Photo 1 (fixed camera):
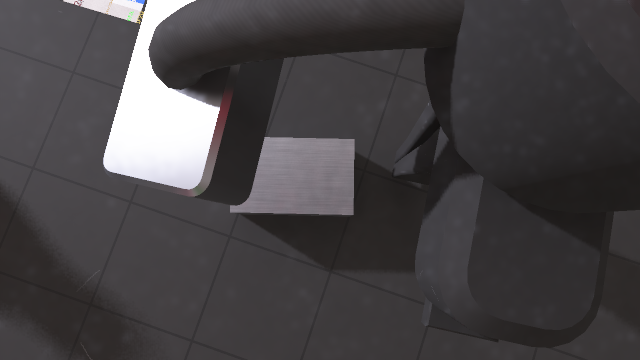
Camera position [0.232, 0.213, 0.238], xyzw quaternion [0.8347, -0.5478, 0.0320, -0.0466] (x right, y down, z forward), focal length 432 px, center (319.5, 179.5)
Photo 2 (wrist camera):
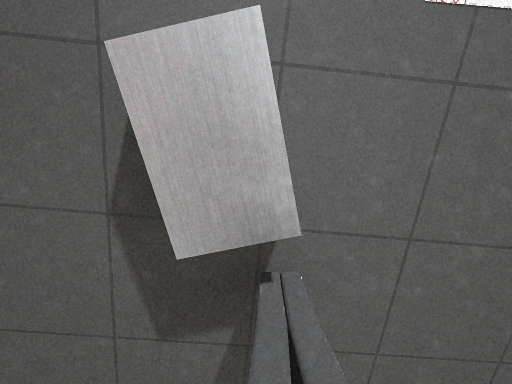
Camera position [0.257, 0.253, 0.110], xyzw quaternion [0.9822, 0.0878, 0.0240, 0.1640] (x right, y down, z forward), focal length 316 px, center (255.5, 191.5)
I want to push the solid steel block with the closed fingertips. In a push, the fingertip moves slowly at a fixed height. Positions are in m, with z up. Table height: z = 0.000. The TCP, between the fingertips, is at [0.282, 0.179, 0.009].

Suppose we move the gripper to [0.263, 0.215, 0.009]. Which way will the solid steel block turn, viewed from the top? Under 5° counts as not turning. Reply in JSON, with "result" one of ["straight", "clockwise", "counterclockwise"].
{"result": "straight"}

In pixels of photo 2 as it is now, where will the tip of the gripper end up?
[245, 200]
